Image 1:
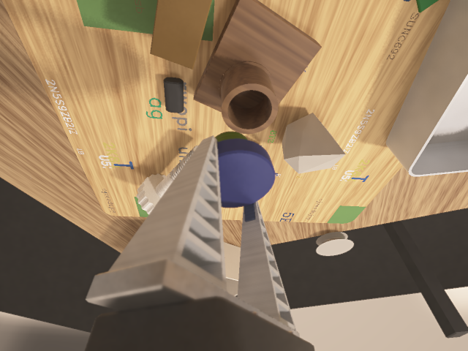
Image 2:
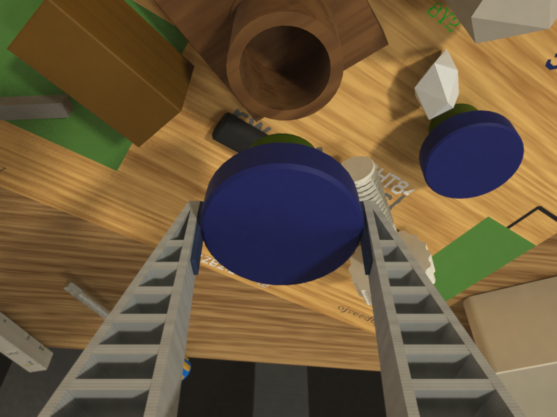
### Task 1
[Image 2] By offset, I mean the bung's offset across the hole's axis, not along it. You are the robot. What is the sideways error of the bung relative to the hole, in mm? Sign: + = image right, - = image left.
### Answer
-1.1 mm
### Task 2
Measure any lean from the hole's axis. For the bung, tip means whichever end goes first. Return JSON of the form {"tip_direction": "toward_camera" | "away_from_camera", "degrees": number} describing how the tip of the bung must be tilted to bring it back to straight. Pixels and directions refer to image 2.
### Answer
{"tip_direction": "toward_camera", "degrees": 5}
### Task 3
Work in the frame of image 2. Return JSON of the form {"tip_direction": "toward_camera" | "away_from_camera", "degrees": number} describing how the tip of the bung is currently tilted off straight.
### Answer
{"tip_direction": "away_from_camera", "degrees": 5}
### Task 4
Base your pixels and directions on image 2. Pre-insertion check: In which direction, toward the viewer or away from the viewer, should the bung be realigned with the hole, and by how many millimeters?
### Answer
Toward the viewer, 16.9 mm
